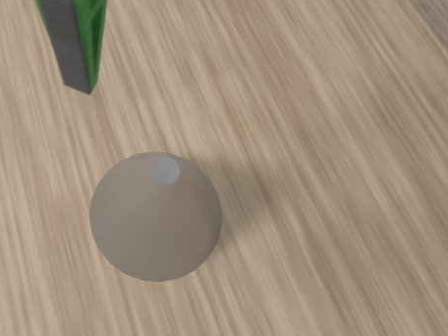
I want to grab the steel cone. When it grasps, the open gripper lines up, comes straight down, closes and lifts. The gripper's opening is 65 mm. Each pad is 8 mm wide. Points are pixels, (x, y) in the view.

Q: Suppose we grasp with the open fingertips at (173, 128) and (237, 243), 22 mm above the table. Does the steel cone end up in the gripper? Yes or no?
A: No
